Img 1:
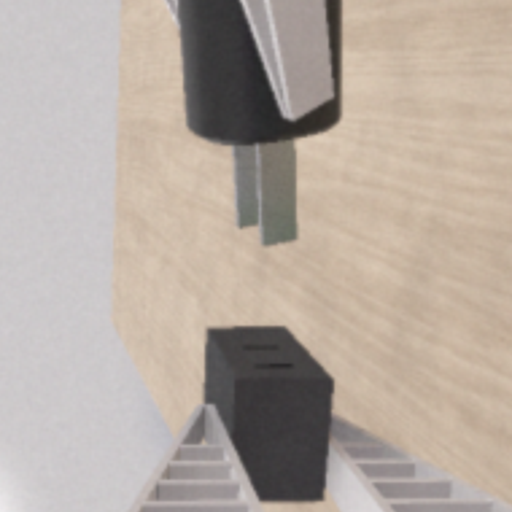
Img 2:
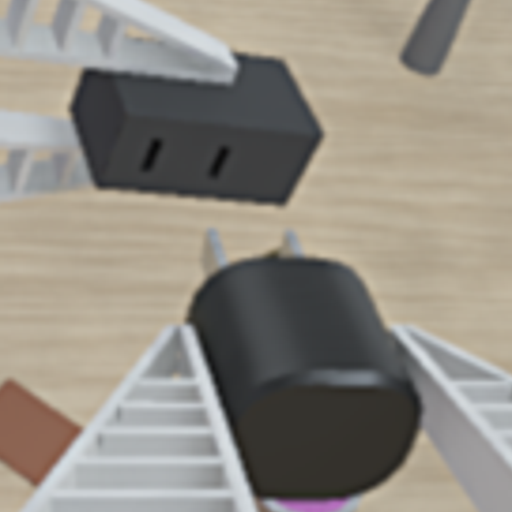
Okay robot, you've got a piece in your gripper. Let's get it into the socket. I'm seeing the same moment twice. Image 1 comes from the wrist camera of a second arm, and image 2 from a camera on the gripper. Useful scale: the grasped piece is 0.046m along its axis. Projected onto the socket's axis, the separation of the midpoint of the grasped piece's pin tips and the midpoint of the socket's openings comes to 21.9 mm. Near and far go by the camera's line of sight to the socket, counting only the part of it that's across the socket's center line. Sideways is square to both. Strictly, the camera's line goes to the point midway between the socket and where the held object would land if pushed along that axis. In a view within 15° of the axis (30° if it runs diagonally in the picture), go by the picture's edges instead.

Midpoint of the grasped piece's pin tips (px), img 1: [265, 234]
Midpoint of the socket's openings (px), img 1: [267, 356]
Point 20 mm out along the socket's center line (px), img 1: [273, 247]
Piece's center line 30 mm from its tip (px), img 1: [259, 58]
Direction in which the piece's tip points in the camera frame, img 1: [0.13, 0.88, 0.45]
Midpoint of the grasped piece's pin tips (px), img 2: [246, 244]
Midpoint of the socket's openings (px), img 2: [185, 159]
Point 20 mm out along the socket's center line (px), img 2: [219, 238]
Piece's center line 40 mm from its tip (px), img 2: [309, 414]
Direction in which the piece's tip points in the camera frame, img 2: [-0.09, -0.63, 0.78]
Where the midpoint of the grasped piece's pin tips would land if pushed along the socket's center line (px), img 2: [207, 157]
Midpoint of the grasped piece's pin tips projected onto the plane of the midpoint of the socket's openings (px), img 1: [259, 351]

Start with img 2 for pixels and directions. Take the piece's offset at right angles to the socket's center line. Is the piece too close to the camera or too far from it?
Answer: Too far

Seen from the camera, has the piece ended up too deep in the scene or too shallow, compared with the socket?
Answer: Too deep

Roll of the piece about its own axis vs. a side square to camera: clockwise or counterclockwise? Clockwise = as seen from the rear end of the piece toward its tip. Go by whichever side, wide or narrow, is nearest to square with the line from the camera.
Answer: Clockwise

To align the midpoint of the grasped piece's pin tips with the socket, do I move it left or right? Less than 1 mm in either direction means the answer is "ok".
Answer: Left

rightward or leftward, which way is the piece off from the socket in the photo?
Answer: rightward

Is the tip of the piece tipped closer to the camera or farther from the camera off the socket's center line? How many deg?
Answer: Farther, 10°

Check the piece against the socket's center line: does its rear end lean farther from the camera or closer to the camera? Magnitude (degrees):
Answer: Closer, 10°

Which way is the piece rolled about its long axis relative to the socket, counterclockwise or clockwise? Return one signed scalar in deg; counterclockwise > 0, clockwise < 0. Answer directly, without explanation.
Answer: 10

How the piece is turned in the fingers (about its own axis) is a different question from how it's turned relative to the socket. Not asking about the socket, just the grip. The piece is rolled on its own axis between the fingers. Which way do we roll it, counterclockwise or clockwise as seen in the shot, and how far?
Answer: Counterclockwise, 6°

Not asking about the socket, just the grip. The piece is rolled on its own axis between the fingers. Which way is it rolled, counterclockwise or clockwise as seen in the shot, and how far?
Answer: Clockwise, 6°

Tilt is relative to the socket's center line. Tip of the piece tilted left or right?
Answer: Right

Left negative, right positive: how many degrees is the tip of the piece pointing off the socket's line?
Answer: 2°

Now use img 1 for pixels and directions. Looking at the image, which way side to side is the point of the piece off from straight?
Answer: Right

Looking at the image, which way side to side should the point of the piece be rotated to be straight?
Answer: Left

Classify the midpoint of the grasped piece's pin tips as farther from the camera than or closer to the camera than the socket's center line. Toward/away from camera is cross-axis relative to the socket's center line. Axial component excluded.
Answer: Farther

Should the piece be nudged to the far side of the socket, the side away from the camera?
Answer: No
